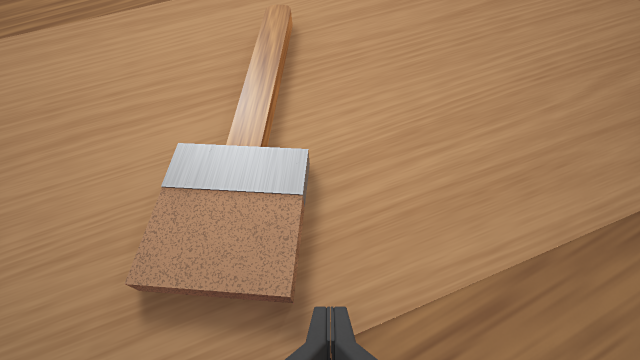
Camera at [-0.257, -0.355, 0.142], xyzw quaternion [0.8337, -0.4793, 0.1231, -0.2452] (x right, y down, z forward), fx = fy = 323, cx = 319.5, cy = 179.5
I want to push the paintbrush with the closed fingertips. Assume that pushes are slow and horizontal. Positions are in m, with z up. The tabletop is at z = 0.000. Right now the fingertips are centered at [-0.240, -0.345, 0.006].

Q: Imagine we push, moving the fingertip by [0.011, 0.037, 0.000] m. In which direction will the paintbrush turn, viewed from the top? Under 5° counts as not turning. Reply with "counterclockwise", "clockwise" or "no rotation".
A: clockwise

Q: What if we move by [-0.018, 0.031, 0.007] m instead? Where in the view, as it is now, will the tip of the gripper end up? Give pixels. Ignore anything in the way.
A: [233, 317]

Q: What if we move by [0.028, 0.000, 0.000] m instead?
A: [362, 259]
